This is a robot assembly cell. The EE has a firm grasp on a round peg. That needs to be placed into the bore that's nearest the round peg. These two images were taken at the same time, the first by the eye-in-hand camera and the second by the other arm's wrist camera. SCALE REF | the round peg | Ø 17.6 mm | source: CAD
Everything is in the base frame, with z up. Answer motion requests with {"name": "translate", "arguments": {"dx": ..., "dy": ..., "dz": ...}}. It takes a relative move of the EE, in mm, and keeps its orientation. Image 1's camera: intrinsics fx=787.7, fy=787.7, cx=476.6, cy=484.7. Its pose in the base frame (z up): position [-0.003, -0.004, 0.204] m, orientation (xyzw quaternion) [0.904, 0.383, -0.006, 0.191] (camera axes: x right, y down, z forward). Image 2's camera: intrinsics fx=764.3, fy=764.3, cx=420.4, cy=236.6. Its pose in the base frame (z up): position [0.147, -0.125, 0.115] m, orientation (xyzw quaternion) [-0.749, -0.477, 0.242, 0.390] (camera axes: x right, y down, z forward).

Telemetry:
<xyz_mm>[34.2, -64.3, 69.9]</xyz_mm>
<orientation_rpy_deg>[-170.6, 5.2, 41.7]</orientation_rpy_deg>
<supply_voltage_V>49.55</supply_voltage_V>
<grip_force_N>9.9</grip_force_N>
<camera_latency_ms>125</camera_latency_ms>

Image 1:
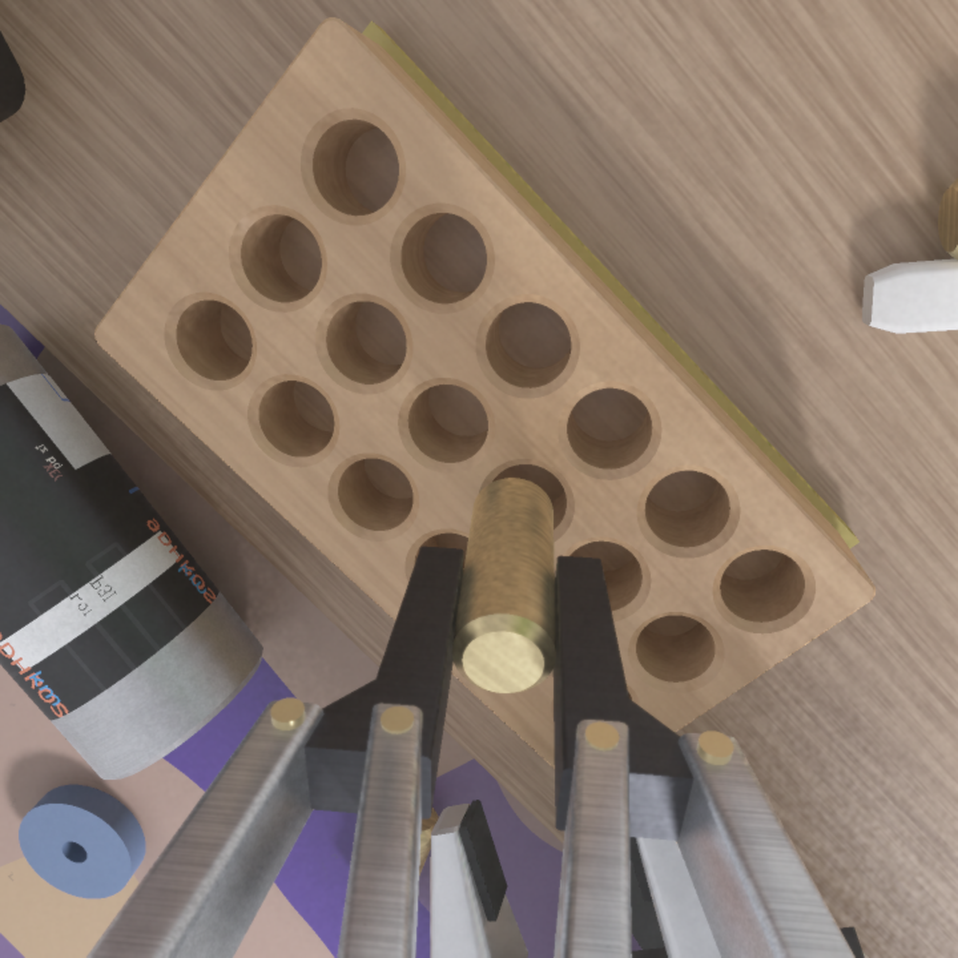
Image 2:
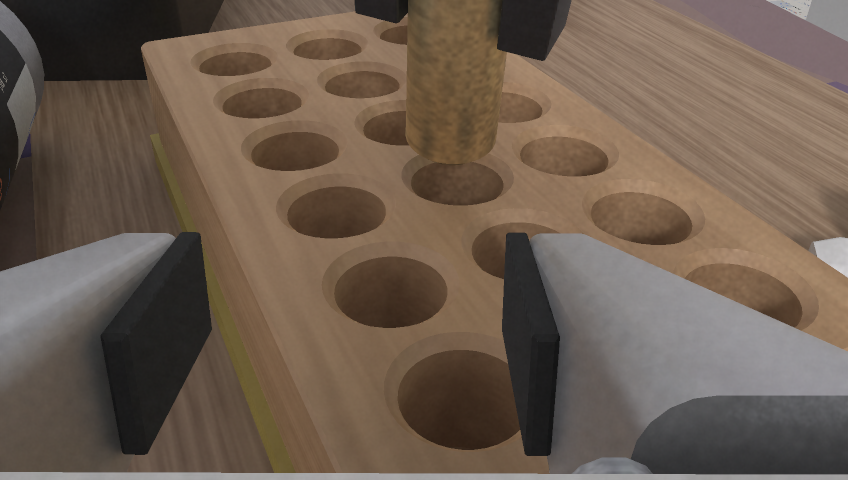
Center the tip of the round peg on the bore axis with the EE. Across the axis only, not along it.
{"name": "translate", "arguments": {"dx": 2.6, "dy": 0.5, "dz": 0.0}}
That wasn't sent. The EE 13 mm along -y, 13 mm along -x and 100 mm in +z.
{"name": "translate", "arguments": {"dx": -13.0, "dy": -13.0, "dz": 100.0}}
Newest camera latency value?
125 ms
